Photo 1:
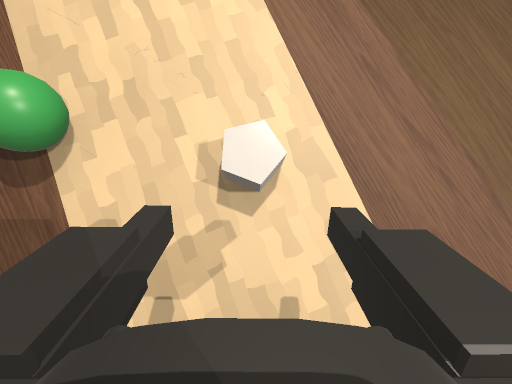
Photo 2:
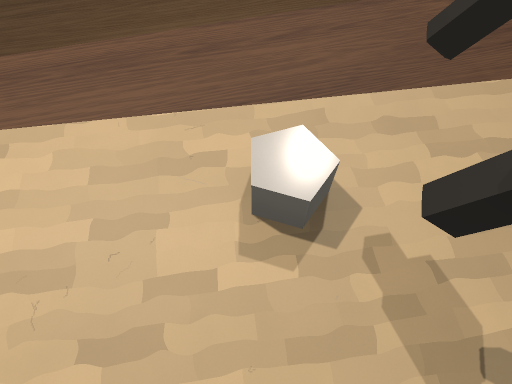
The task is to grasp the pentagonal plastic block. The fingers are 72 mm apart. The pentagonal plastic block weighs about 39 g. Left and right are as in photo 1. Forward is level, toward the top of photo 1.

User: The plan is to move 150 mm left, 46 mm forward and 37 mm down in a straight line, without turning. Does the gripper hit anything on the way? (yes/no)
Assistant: no
